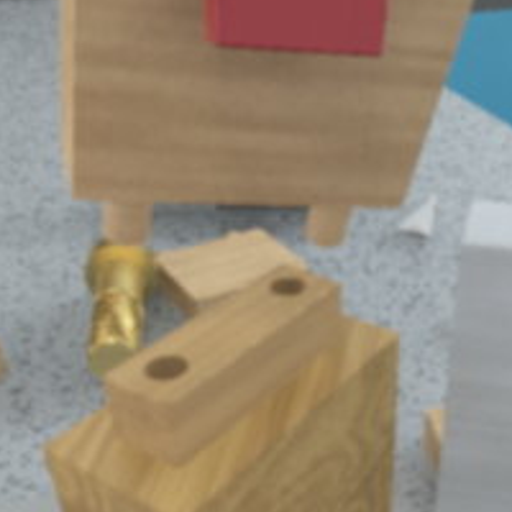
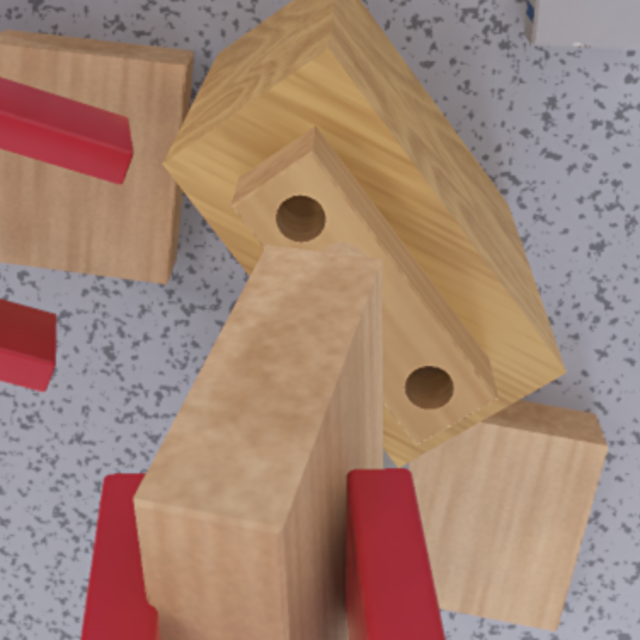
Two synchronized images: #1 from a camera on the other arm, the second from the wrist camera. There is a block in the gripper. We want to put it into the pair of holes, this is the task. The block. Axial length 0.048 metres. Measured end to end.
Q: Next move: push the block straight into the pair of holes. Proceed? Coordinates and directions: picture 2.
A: No. Tilt the block's back end 12° to the right and 11° toward the viewer, pivoting on its leading end. Turn it 35° anticlockwise, as seen from its back end. Move the block 2.2 mm to the right and 0.7 mm toward the viewer. Then slide it straight in.
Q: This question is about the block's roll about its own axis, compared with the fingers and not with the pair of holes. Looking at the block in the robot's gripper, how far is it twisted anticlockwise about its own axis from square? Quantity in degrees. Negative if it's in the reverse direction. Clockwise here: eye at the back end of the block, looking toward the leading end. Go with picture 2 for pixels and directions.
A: +2
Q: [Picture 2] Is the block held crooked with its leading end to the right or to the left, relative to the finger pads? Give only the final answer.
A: right
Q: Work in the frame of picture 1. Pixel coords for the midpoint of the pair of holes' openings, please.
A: (231, 324)
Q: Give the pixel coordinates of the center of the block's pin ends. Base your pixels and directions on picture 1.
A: (229, 237)
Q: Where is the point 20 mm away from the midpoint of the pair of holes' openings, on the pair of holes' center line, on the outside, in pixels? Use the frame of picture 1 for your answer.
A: (218, 204)
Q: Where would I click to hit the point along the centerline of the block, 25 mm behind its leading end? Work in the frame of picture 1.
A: (259, 69)
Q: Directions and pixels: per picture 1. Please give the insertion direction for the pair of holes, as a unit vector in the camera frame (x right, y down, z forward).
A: [-0.01, 0.79, 0.61]
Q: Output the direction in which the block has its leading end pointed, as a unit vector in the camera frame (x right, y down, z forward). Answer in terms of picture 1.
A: [-0.25, 0.68, 0.69]
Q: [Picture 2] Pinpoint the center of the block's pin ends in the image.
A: (348, 365)
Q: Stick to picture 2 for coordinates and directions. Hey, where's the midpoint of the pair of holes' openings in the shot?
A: (366, 304)
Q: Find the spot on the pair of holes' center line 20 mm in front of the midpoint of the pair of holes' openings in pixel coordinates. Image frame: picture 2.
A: (367, 378)
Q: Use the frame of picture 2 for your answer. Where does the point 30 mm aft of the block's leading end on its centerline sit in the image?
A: (280, 552)
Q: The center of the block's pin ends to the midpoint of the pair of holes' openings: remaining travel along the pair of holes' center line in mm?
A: 15.7 mm
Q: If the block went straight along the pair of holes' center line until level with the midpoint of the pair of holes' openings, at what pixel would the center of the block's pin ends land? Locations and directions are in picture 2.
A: (349, 308)
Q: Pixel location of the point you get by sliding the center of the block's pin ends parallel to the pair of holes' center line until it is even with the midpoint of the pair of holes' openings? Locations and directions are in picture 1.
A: (239, 330)
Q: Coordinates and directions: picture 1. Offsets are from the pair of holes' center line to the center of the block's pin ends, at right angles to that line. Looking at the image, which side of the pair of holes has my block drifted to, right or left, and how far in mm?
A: Right, 1.1 mm
